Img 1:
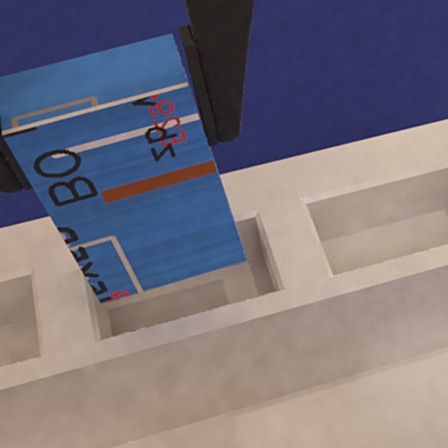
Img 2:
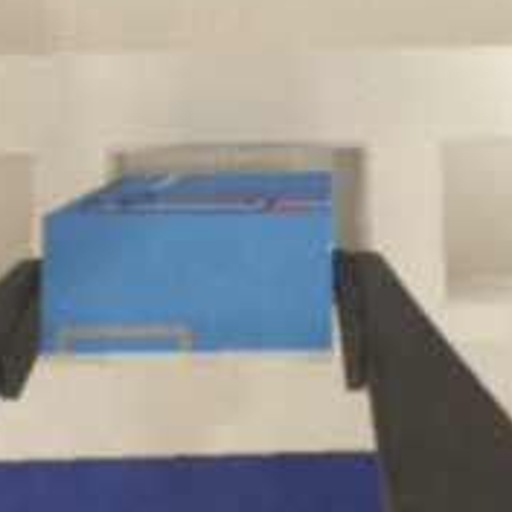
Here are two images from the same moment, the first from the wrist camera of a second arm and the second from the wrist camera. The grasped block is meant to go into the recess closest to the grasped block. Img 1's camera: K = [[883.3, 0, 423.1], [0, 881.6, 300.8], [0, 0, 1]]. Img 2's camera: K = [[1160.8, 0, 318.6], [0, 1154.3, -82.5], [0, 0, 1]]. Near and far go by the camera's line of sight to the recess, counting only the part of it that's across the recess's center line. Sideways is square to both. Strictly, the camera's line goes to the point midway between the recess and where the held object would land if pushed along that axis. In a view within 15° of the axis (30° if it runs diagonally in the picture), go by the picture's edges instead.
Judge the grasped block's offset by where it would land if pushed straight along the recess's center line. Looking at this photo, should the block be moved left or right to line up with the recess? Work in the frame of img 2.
It should be moved right.
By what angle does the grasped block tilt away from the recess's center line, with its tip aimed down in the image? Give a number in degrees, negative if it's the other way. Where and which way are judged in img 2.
1
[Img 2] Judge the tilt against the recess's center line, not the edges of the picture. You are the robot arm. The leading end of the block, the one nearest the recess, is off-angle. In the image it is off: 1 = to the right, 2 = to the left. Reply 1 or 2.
1
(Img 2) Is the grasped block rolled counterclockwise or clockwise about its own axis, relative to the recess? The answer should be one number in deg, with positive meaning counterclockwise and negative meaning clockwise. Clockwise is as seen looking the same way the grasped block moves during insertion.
0
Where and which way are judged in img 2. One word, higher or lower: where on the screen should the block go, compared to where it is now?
lower
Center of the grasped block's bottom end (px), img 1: [168, 255]
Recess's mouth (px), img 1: [181, 271]
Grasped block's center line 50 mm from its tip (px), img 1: [91, 82]
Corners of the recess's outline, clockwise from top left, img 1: [85, 256], [254, 213], [279, 287], [99, 336]
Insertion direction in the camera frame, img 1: [0.00, 0.60, 0.80]
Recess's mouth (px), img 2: [238, 225]
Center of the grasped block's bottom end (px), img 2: [228, 225]
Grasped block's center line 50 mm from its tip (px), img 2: [186, 287]
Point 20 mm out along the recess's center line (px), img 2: [233, 246]
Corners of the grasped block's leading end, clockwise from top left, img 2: [123, 174], [332, 170], [334, 278], [123, 281]
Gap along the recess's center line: 5.5 mm
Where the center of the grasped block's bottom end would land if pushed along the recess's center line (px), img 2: [229, 220]
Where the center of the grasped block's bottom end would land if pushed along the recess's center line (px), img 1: [174, 270]
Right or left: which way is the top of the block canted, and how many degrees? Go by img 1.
Left, 3 degrees
